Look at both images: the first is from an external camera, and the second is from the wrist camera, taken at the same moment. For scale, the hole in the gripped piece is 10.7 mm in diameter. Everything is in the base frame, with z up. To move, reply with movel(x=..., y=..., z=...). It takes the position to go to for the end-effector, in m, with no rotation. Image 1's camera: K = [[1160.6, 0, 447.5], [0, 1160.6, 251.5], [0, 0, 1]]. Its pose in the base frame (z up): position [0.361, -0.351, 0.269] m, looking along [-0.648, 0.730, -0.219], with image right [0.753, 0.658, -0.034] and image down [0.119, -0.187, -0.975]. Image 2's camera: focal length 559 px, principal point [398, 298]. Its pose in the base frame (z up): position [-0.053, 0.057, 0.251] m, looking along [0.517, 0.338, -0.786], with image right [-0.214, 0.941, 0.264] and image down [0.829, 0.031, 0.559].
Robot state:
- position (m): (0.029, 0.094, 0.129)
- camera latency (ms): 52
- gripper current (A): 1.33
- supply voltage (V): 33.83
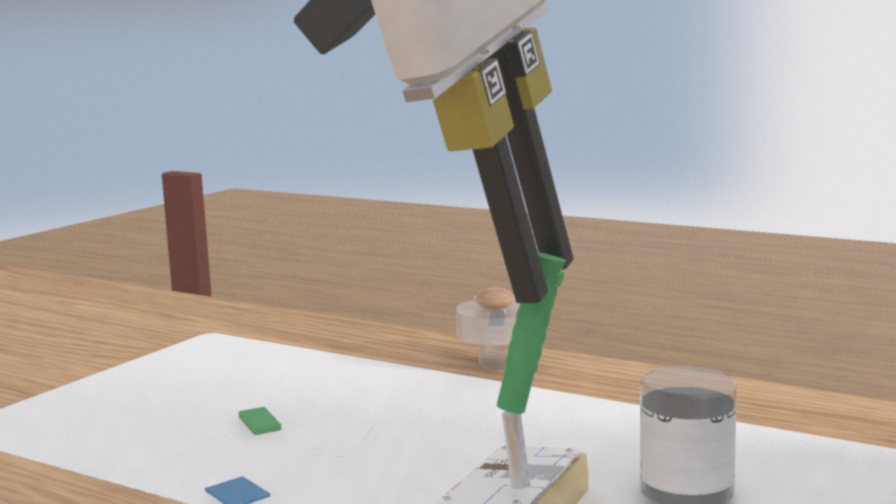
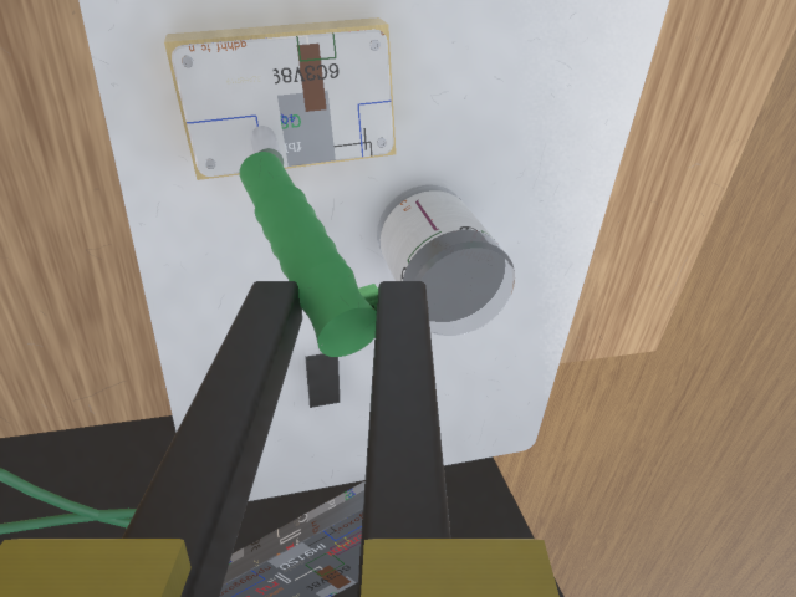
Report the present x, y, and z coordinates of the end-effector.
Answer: (0.029, 0.094, 0.129)

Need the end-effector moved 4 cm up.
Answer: movel(x=0.029, y=0.094, z=0.169)

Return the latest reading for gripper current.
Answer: 1.33 A

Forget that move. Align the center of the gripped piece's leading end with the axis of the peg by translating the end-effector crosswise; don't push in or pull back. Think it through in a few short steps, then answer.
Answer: Now at (0.029, 0.094, 0.129)
Move by (-0.002, 0.003, 0.000)
x: 0.029 - 0.002 = 0.027
y: 0.094 + 0.003 = 0.097
z: 0.129 + 0.000 = 0.129
=> movel(x=0.027, y=0.097, z=0.129)
